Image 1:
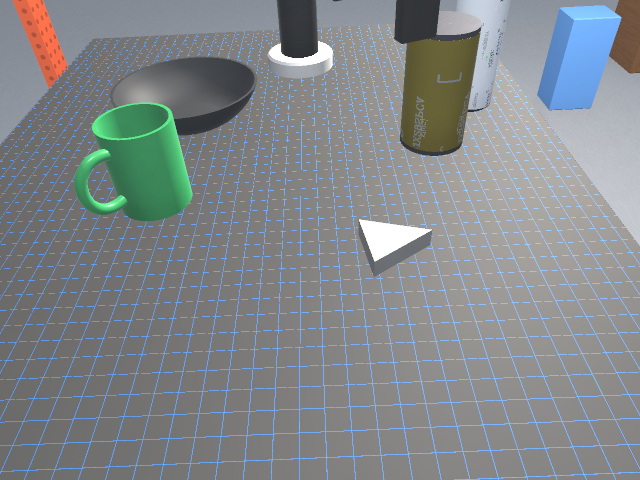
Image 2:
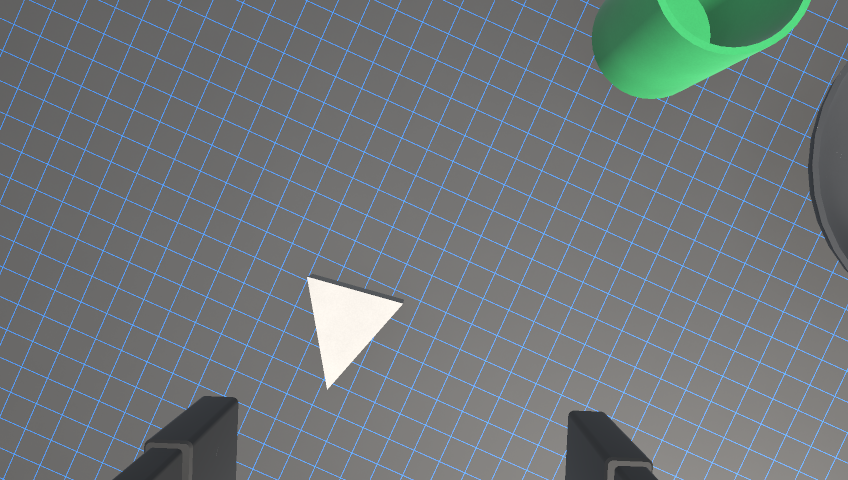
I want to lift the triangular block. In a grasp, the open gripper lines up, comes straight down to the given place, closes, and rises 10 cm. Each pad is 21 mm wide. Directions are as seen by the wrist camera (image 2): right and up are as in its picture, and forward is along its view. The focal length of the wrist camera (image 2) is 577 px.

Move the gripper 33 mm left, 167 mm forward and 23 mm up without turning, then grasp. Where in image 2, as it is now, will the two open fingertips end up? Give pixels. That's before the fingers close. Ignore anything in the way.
(277, 291) and (429, 297)

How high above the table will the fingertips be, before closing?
7 mm

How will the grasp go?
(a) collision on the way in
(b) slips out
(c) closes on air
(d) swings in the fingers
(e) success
e
